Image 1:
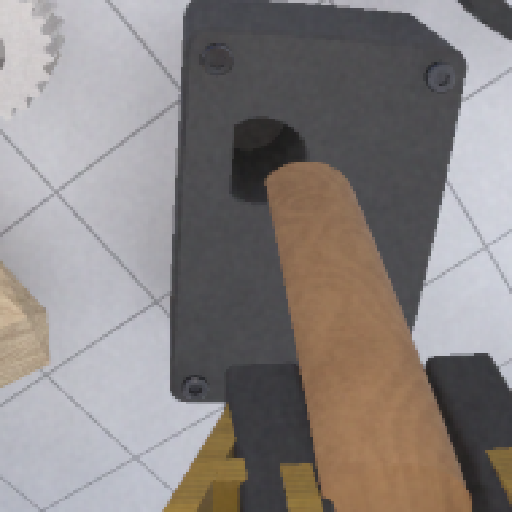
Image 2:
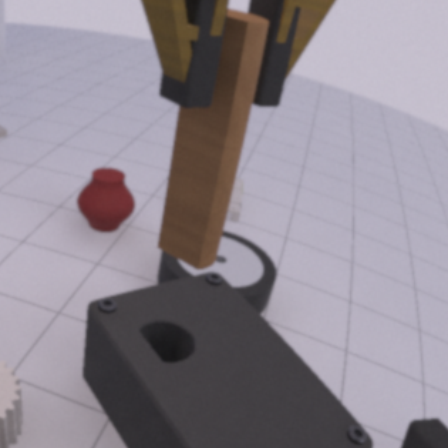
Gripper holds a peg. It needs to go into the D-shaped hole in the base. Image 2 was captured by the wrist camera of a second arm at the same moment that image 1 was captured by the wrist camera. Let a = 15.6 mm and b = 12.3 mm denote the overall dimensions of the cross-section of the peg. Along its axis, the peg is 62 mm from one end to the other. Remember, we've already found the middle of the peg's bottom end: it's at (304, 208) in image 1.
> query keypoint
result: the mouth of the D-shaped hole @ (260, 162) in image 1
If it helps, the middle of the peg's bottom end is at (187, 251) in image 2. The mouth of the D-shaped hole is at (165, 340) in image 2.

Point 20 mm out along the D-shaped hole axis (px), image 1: (272, 209)
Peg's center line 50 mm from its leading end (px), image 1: (364, 437)
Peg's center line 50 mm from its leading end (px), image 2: (222, 65)
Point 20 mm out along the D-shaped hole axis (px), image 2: (178, 284)
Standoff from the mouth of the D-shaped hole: 27.2 mm
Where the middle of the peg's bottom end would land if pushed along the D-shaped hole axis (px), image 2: (170, 329)
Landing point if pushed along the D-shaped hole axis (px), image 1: (282, 144)
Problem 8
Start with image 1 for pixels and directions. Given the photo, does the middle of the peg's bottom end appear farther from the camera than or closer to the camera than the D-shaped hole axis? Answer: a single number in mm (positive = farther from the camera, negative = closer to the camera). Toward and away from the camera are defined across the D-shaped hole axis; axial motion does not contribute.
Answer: -2.1
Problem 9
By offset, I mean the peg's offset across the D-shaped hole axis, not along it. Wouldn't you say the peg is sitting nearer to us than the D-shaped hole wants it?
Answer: Yes
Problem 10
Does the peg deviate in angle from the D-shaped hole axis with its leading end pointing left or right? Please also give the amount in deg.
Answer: Right, 1 degree
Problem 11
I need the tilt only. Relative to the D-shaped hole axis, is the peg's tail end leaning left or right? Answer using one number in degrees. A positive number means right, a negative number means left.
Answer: -1
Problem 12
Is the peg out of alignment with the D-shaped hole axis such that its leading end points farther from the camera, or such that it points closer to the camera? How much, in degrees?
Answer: Closer, 1 degree
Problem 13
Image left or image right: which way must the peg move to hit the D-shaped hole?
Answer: Image left
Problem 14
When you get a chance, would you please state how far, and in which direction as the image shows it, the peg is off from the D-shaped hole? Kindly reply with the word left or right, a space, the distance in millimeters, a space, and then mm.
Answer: right 4.8 mm
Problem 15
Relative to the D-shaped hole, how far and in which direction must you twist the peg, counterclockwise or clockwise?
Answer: Twist it 21° clockwise.
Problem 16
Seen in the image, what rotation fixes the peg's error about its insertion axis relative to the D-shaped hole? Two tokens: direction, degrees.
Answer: clockwise 21
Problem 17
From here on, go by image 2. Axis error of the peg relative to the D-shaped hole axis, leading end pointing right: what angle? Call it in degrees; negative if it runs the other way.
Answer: 0
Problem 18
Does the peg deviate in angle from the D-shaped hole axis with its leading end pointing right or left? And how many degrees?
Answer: 0 degrees
